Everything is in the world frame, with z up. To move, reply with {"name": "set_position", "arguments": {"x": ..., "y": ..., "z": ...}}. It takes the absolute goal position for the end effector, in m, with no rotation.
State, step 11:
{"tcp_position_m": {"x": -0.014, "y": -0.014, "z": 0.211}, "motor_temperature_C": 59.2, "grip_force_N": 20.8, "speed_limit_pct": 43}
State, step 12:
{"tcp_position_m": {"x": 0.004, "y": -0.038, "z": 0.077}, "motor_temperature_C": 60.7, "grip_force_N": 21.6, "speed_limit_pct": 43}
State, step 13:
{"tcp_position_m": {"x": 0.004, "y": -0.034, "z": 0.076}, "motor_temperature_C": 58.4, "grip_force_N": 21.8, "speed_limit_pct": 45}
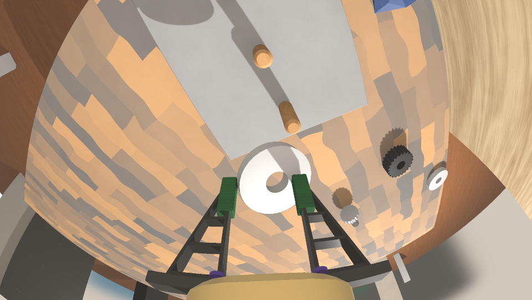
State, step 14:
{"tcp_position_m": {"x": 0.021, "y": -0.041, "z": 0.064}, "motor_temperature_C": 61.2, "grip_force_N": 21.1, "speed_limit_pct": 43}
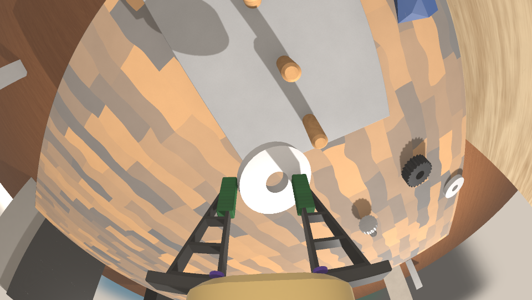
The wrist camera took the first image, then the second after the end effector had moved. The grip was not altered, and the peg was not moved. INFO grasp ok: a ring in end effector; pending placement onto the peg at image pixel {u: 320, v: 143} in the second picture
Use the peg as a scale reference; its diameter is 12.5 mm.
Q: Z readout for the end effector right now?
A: 0.064
